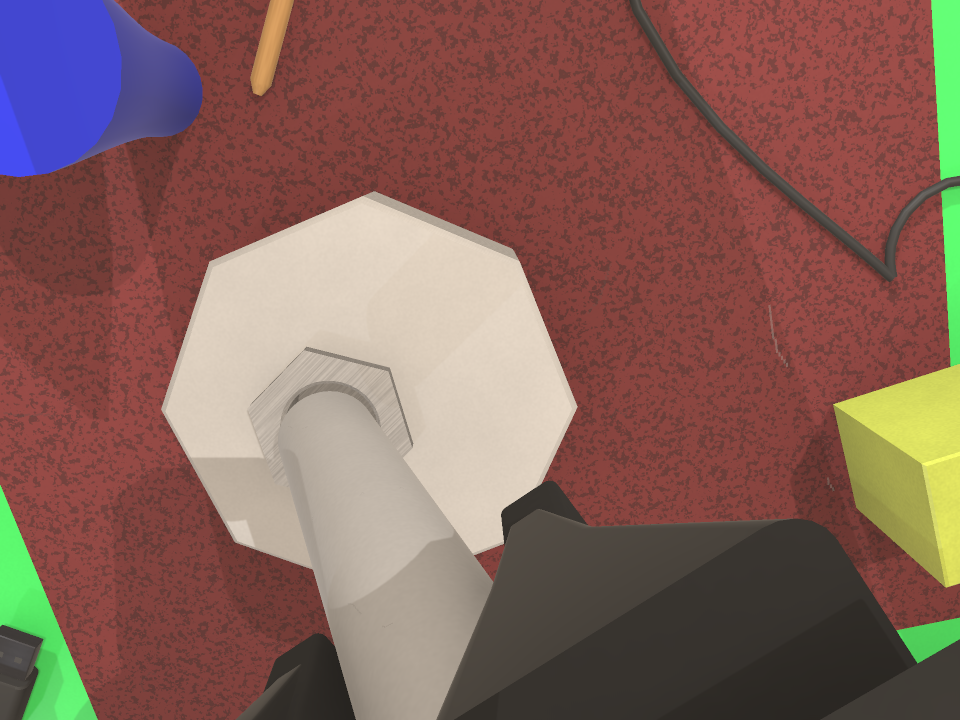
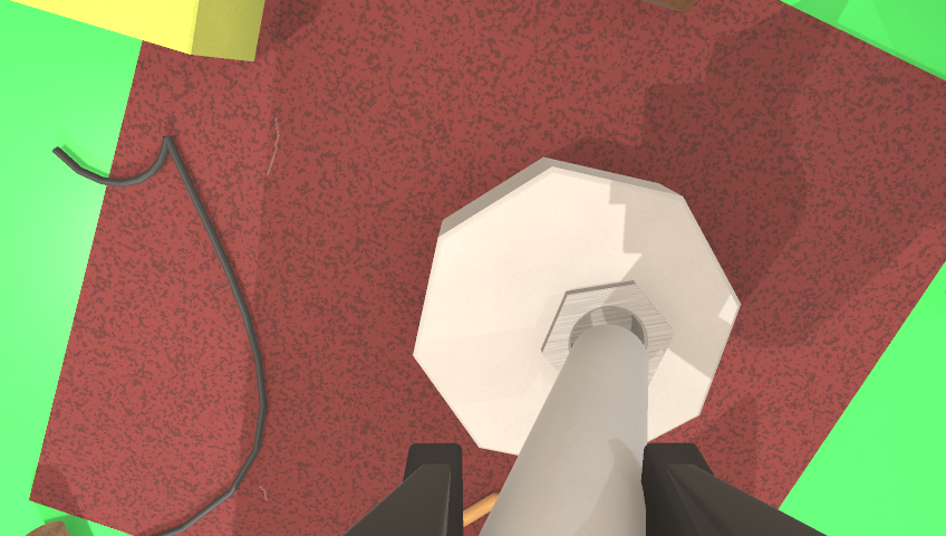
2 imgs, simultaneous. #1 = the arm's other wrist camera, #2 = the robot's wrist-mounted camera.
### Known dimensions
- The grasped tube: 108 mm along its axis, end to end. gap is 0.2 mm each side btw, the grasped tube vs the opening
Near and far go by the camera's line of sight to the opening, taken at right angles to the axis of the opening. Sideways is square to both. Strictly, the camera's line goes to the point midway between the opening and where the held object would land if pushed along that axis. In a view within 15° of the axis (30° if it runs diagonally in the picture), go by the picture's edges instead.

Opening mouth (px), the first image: (330, 428)
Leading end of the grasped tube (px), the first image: (327, 438)
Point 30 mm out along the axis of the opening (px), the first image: (305, 482)
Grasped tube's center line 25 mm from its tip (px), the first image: (347, 478)
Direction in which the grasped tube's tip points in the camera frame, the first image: [-0.33, -0.22, 0.92]
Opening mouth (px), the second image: (608, 343)
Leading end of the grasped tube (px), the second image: (608, 361)
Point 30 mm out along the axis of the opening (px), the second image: (633, 393)
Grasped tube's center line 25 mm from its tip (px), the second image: (601, 391)
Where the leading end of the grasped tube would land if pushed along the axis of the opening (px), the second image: (601, 345)
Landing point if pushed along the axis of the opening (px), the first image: (335, 421)
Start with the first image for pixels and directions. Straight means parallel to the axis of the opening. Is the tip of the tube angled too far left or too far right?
Too far left
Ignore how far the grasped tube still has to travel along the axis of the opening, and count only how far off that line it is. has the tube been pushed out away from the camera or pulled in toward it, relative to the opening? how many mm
pulled in toward the camera, 2 mm
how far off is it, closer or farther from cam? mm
closer, 2 mm
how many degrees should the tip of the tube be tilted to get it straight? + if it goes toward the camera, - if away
+10°
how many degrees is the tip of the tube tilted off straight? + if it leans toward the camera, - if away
-10°
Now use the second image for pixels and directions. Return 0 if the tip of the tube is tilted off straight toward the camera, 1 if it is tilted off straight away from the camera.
1
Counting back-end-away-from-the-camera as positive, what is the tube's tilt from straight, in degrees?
-15 degrees
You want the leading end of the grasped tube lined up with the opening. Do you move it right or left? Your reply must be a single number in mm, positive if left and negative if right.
-2
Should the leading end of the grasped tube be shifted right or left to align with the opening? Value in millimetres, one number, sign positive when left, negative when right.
-2
